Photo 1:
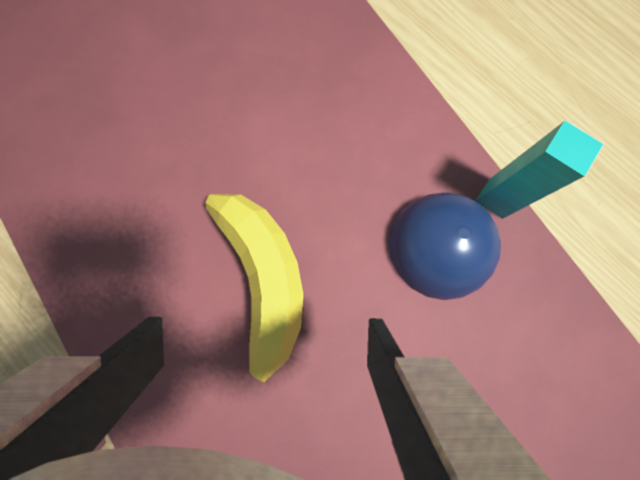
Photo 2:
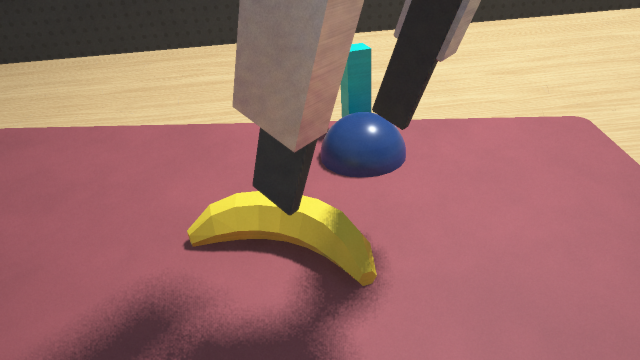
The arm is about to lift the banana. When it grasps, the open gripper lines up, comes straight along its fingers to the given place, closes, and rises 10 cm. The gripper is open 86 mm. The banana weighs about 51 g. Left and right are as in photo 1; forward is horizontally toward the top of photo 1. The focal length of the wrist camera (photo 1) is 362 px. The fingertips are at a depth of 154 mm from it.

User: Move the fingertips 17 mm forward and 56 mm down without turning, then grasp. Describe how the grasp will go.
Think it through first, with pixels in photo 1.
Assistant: Open fingertips: [204, 304] and [351, 306]
Their height above the table: 11 mm
Way in: clear.
The fingers overlap it by 18 mm from their tips.
Width at the pads: 28 mm
Once gripped, the pads press on it about 5° from head-on.
Weight: about 51 g
Center of mass: [263, 272]
The pads can hold that.
Answer: It's held firmly, and lifts cleanly.

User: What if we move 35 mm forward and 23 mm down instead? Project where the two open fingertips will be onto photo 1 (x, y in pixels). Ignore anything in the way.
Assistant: [188, 265] and [357, 267]

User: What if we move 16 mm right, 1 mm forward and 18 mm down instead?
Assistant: [214, 336] and [394, 337]

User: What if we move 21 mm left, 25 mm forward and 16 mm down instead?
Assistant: [138, 285] and [317, 287]

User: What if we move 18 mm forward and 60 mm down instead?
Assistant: [206, 303] and [350, 304]
